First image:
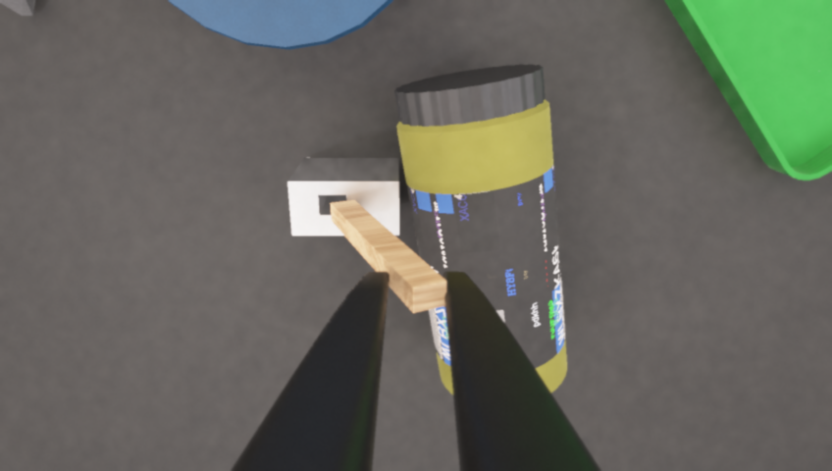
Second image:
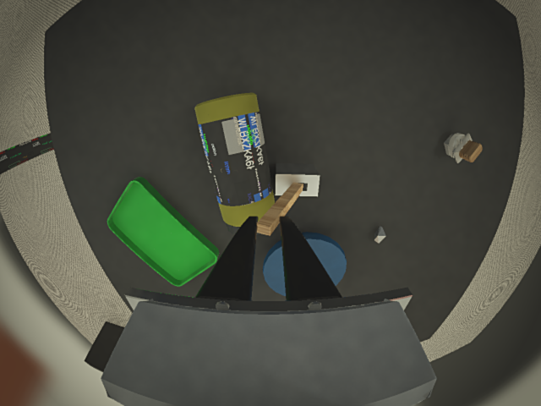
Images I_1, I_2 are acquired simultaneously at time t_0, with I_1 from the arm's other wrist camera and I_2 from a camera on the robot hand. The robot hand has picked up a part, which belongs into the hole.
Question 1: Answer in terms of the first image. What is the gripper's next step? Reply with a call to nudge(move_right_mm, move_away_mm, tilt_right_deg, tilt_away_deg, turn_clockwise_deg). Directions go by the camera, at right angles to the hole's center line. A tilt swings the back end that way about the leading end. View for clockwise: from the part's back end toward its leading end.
nudge(-4.3, 0.0, -20, 9, 1)
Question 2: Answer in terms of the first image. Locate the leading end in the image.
(342, 210)
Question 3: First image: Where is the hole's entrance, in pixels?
(332, 205)
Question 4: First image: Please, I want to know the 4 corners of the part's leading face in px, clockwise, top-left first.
(330, 202), (354, 199), (355, 217), (331, 220)
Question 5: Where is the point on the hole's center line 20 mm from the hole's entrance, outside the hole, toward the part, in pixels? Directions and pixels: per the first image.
(326, 222)
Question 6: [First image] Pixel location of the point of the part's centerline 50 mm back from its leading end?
(387, 254)
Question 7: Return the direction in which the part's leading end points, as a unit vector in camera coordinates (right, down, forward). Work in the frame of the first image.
[-0.40, -0.32, 0.86]
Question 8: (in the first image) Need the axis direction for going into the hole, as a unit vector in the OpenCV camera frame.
[-0.03, -0.37, 0.93]
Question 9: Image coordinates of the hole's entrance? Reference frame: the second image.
(301, 187)
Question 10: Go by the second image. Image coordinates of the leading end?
(298, 186)
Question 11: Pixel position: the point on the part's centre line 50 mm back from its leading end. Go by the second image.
(280, 208)
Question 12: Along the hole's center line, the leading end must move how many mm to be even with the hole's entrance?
2.0 mm
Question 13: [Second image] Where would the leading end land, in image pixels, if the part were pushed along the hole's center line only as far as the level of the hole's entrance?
(297, 185)
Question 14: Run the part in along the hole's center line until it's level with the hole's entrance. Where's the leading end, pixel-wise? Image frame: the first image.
(343, 208)
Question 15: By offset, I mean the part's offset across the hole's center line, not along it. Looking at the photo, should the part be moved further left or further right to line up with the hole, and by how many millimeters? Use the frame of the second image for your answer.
Further right, 3.5 mm
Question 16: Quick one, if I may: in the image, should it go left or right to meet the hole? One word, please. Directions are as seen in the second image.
right
